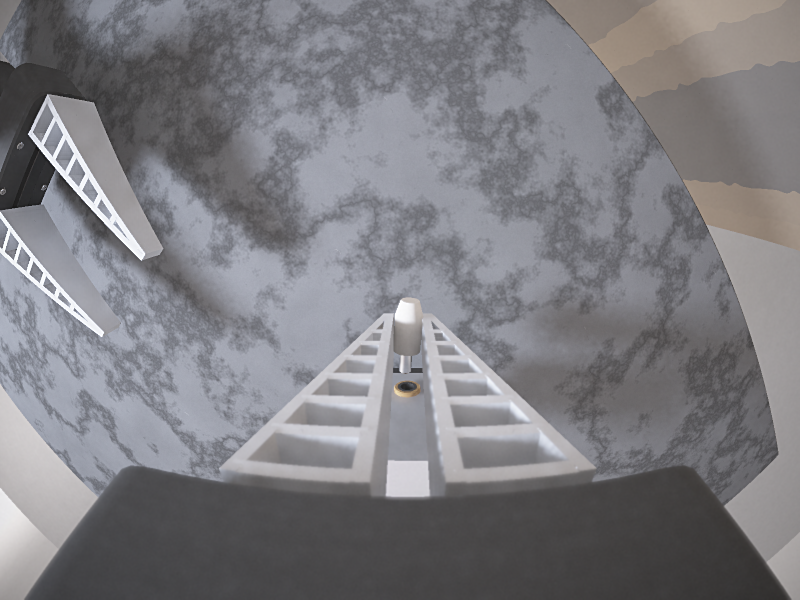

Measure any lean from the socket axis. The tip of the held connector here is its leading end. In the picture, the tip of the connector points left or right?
left
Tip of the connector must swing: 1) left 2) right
2
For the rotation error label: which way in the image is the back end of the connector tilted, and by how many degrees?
Right, 4°
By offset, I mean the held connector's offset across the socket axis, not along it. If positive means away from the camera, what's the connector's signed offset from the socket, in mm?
+2 mm
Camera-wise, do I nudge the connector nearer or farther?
nearer
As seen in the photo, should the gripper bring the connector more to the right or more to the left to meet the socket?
It should bring it more to the right.
